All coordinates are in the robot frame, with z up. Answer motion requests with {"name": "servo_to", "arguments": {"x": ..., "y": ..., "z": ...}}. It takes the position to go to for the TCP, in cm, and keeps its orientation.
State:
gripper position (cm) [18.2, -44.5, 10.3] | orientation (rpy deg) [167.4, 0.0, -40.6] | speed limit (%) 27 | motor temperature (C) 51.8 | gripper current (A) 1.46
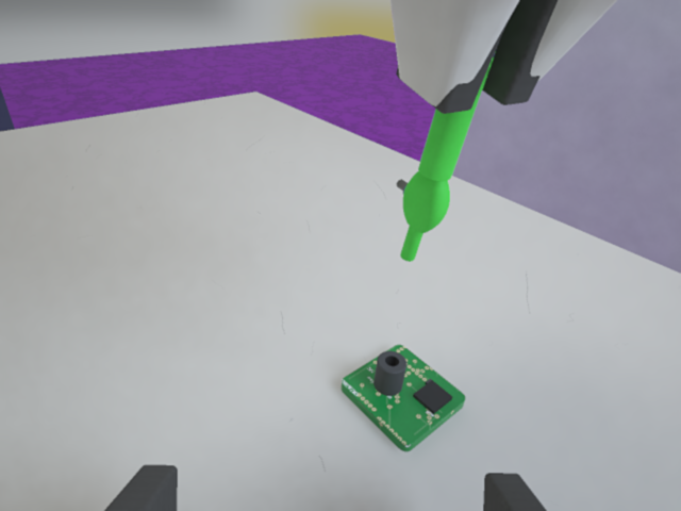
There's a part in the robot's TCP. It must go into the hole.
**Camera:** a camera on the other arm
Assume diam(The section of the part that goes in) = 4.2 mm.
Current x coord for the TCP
18.2
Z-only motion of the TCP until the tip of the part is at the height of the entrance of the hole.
{"name": "servo_to", "arguments": {"x": 18.2, "y": -44.5, "z": 6.1}}
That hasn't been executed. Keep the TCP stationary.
{"name": "servo_to", "arguments": {"x": 18.2, "y": -44.5, "z": 10.3}}
